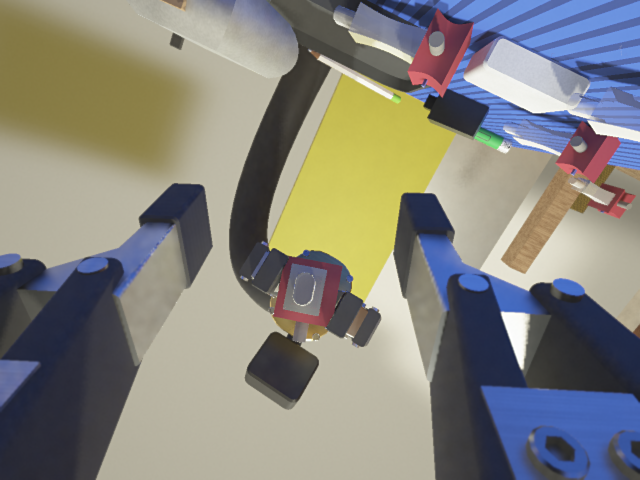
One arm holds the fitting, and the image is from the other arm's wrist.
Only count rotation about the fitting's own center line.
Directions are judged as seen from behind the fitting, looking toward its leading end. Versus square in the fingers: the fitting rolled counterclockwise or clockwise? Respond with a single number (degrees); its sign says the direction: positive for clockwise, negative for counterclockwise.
20
